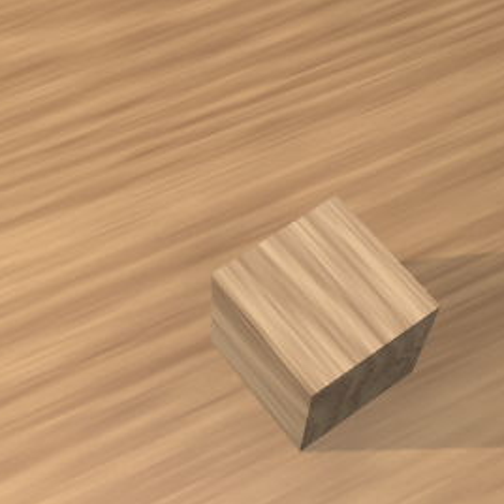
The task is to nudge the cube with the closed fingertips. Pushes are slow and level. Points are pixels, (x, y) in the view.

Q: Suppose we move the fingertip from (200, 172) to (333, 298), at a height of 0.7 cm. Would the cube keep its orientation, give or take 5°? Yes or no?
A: No
